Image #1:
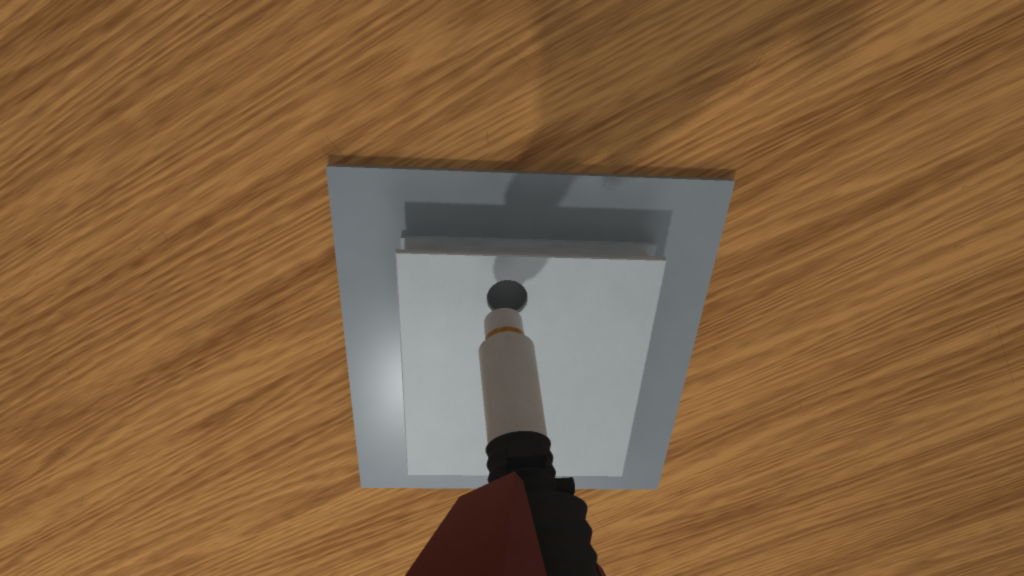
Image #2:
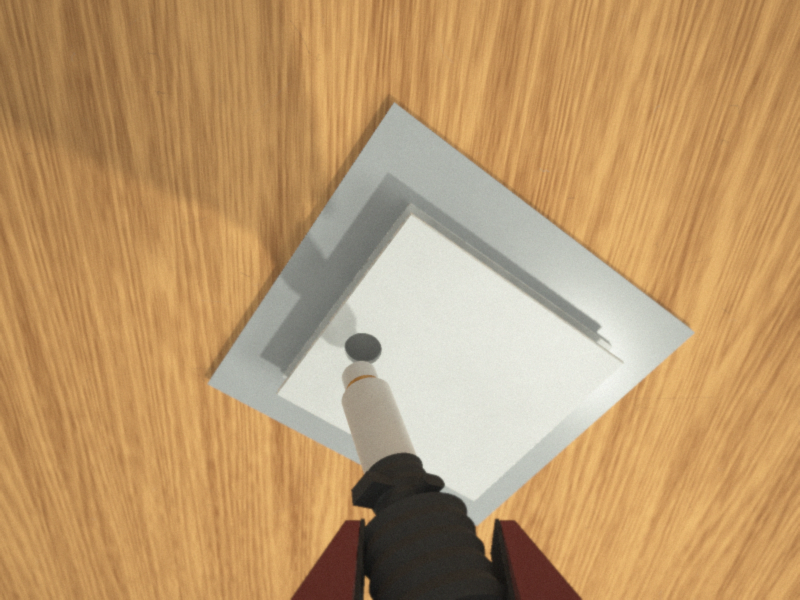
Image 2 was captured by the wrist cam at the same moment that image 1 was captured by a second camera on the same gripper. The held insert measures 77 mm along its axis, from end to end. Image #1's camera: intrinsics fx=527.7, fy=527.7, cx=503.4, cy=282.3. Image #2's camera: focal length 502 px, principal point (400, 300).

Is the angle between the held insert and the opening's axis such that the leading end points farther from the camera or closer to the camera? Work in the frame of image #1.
closer
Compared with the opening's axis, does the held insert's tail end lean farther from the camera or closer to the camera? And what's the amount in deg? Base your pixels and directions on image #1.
farther, 18 degrees
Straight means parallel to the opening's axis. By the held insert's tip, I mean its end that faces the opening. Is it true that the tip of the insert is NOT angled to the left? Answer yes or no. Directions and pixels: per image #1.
no
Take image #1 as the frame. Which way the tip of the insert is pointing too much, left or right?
It points too much to the left.
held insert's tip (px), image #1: (502, 320)
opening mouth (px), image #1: (507, 298)
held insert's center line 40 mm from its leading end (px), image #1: (518, 449)
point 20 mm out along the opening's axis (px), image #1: (510, 333)
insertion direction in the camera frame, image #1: [-0.03, -0.46, 0.89]
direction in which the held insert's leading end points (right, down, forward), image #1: [-0.09, -0.71, 0.70]
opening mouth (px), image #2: (362, 349)
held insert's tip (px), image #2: (358, 374)
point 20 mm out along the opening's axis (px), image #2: (358, 384)
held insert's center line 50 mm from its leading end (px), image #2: (406, 509)
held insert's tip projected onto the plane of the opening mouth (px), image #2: (361, 353)
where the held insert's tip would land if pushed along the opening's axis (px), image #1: (501, 299)
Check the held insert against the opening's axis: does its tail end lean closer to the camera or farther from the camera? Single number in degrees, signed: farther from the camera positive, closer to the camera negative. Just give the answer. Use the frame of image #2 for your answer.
4
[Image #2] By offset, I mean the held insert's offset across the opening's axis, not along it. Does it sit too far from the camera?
Yes.
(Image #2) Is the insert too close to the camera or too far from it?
Too far
